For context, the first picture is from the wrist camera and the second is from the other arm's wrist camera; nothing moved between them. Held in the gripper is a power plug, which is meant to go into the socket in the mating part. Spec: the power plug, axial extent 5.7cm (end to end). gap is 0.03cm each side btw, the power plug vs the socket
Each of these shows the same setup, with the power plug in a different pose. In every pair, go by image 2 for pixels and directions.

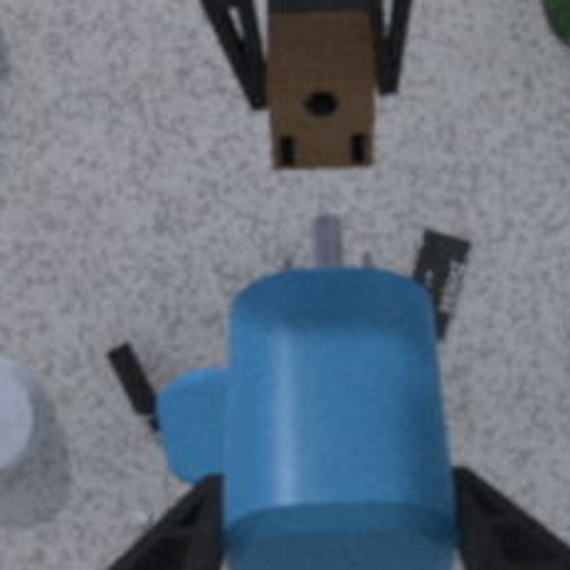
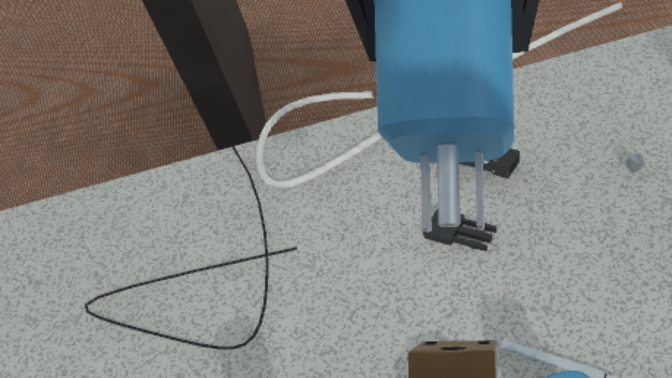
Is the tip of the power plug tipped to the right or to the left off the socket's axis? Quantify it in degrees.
0°
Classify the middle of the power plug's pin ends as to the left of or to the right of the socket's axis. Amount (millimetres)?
0 mm
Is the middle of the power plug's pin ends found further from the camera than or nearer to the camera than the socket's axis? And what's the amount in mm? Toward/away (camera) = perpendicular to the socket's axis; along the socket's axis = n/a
0 mm
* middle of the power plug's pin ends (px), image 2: (451, 228)

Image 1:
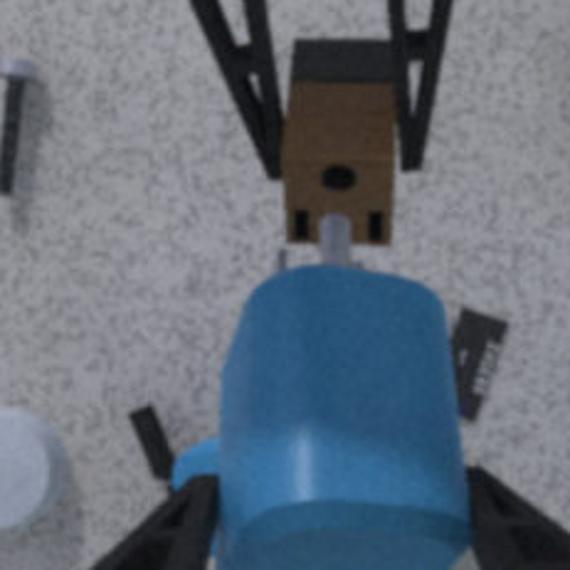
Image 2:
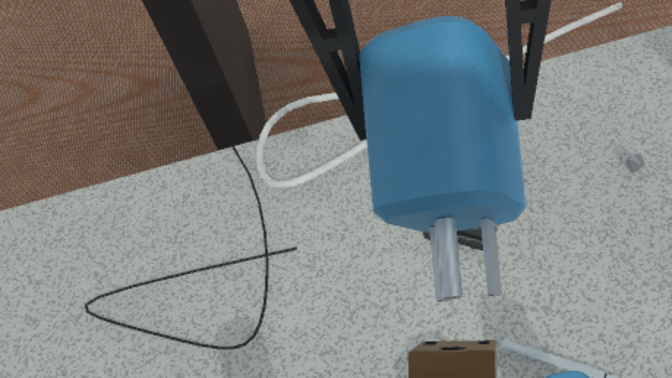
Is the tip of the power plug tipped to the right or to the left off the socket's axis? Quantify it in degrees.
4° right
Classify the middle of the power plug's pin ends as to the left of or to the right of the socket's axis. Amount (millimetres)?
2 mm right
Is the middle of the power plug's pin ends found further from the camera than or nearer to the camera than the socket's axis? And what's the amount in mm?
1 mm nearer
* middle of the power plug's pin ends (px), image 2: (461, 299)

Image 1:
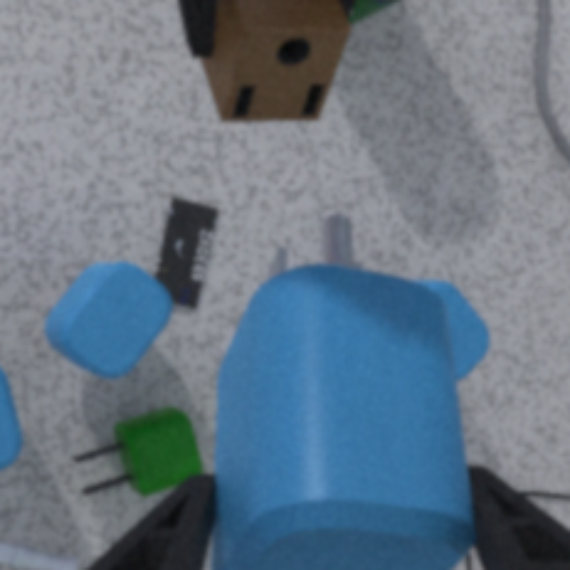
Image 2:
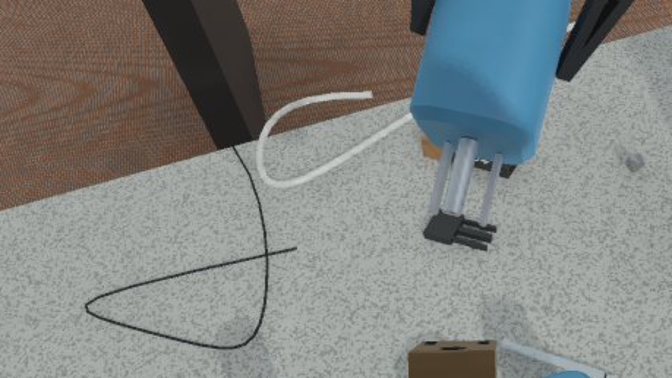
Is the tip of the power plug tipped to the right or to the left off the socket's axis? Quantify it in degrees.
16° left
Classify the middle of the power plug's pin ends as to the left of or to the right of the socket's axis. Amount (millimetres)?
1 mm right
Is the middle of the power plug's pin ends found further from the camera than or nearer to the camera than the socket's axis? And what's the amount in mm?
8 mm further
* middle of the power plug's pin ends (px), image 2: (454, 217)

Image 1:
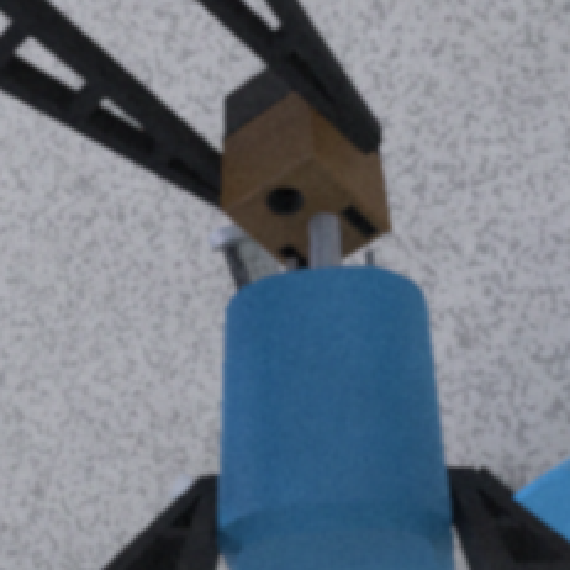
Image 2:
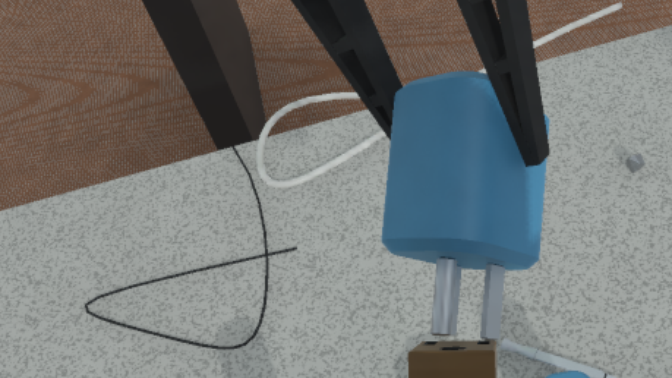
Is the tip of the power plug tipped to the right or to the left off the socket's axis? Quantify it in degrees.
6° left
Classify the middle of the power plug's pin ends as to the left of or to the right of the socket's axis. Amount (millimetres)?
0 mm
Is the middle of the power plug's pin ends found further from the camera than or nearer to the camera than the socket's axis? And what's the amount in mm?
5 mm further
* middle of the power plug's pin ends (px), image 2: (455, 336)
